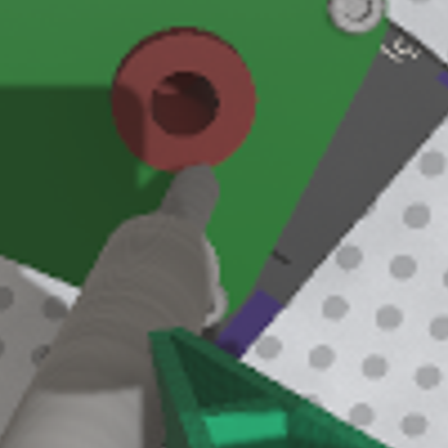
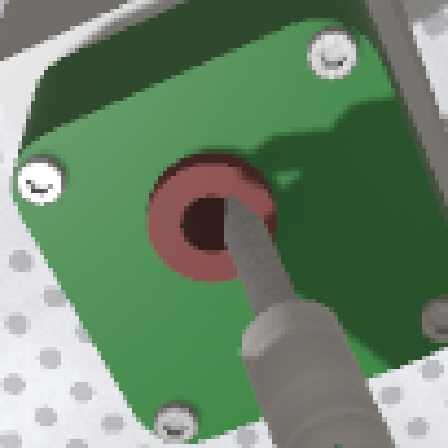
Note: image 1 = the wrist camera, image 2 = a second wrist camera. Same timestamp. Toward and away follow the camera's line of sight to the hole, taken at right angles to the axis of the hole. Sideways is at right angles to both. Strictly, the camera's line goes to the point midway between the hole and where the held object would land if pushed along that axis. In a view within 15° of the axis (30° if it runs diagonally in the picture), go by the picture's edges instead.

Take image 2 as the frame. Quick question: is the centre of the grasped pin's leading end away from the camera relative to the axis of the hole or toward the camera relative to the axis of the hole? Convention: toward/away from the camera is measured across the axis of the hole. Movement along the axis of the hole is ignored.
toward
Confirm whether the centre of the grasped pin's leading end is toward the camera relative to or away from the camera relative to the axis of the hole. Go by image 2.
toward
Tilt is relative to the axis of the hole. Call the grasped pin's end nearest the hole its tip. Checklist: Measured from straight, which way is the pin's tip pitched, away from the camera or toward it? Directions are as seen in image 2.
The tip is pitched 8.1° toward the camera.
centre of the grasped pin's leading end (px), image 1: (206, 165)
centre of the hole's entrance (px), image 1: (184, 104)
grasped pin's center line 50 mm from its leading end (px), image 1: (128, 338)
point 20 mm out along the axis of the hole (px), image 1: (200, 150)
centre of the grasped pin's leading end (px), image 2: (230, 197)
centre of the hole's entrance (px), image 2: (211, 224)
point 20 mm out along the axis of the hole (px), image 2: (212, 291)
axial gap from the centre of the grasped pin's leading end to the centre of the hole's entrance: 5.2 mm
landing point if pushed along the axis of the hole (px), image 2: (229, 181)
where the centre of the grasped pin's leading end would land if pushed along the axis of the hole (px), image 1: (201, 153)
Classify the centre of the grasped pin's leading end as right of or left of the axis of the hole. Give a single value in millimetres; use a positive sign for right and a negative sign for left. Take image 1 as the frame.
0.0
